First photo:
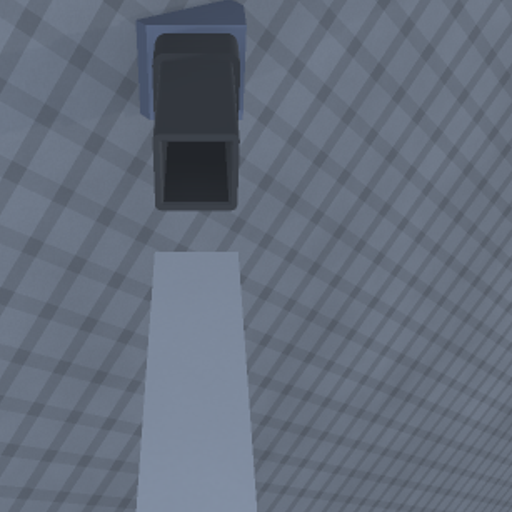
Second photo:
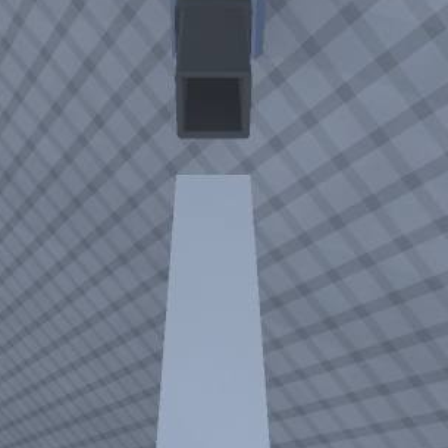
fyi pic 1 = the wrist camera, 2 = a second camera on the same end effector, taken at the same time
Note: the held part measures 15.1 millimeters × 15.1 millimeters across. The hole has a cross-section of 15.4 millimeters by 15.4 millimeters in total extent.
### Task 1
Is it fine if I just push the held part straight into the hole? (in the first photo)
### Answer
Yes. It's lined up and straight, so push it straight in.
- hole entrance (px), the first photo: x=196, y=173
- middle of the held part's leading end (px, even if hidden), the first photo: x=196, y=282
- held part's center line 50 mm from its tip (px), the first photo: x=196, y=493
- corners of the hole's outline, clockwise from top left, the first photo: x=161, y=142, x=230, y=142, x=228, y=203, x=163, y=203
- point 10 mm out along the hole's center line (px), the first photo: x=196, y=195
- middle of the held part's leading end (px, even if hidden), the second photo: x=213, y=201
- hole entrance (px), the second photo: x=213, y=106
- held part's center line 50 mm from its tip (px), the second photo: x=213, y=387
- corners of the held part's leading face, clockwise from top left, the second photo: x=181, y=175, x=245, y=175, x=243, y=226, x=183, y=226
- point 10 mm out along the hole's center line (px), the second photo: x=213, y=125
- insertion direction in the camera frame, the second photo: [0.00, -0.64, 0.76]
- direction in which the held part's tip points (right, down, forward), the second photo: [0.00, -0.64, 0.76]
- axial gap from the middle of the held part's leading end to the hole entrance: 42.1 mm
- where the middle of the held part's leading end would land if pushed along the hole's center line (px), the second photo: x=213, y=106
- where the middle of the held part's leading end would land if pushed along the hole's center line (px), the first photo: x=196, y=173

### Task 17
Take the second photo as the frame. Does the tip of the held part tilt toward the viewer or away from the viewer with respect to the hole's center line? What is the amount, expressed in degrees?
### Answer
0 degrees

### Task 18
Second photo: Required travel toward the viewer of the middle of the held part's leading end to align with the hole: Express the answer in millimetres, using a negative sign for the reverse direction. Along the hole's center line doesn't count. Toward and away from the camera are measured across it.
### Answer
0.0
